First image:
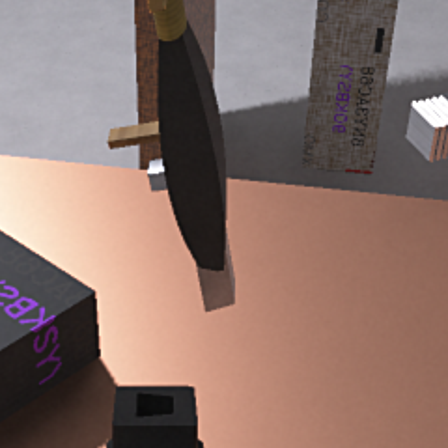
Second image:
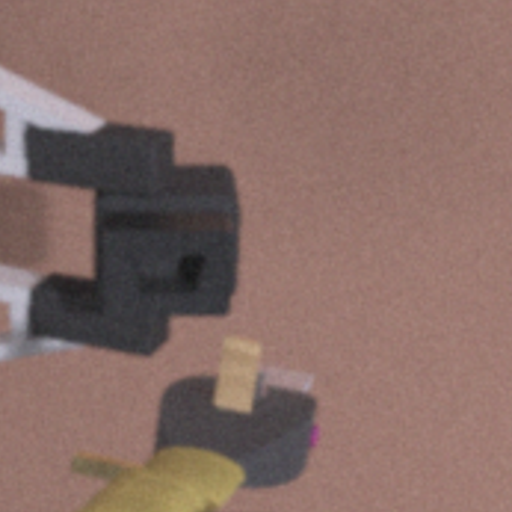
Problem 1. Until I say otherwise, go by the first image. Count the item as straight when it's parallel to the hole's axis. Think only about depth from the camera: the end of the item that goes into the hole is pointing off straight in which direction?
Away from the camera
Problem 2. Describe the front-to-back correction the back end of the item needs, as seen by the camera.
Leaning away from the camera
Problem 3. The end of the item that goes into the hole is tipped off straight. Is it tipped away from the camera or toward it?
away
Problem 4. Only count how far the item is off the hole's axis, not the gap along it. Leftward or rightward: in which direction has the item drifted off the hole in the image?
Rightward
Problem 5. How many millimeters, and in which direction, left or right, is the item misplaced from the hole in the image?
9 mm, right
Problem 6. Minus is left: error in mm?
9 mm
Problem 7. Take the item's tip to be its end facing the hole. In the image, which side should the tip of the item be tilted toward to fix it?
Left
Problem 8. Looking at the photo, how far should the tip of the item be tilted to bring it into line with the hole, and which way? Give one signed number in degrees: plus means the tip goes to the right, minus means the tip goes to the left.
-10.7°
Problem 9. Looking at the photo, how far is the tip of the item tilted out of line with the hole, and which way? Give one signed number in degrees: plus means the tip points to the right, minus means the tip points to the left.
10.7°
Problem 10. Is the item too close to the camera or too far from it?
Too far
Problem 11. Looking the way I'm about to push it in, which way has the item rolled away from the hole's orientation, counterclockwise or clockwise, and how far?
Clockwise, 5.4°.
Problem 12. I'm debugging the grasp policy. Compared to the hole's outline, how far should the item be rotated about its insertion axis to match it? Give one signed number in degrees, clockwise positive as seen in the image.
-5.4°
